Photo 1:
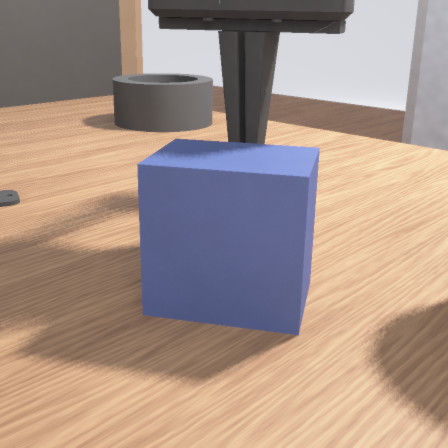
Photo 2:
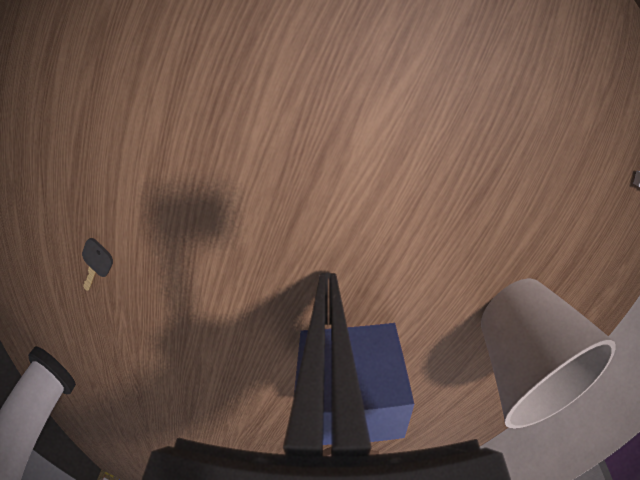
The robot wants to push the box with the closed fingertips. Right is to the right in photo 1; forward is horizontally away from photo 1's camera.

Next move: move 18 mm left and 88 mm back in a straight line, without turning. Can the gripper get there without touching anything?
No
